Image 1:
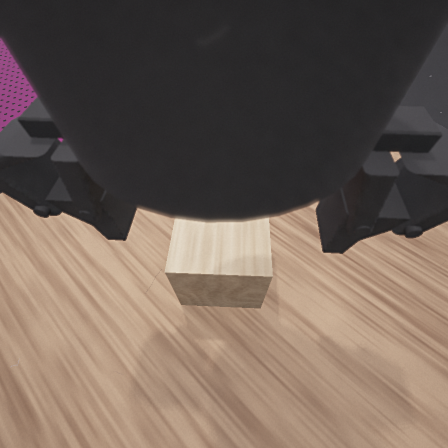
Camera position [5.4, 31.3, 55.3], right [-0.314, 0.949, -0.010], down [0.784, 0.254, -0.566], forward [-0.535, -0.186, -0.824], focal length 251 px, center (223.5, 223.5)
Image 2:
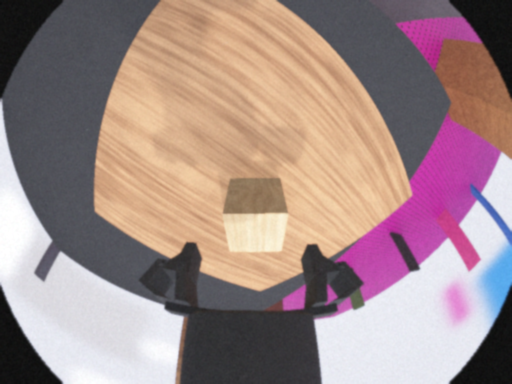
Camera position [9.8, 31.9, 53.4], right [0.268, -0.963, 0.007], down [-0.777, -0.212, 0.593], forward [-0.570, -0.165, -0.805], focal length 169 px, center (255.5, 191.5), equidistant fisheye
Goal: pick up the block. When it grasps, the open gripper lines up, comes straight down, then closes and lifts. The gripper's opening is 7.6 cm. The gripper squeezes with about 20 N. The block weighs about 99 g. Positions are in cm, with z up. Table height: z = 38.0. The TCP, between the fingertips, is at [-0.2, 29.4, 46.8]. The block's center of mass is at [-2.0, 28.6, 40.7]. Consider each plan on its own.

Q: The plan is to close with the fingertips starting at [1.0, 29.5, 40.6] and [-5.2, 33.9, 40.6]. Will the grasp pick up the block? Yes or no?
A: No

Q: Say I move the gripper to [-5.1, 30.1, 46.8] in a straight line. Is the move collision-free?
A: Yes.

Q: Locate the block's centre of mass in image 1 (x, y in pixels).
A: [222, 251]
